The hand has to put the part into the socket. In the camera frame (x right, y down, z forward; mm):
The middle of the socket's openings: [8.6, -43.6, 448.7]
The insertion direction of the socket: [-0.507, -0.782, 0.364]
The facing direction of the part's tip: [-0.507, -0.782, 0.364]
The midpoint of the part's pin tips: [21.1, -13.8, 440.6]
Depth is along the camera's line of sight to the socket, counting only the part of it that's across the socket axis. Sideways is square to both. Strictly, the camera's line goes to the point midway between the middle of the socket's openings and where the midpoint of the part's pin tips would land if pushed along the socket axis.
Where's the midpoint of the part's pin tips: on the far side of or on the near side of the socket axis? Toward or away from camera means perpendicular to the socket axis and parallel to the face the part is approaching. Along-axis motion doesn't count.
far side

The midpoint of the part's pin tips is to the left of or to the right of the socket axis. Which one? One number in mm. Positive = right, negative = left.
-6

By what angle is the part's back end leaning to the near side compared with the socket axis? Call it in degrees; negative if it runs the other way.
0
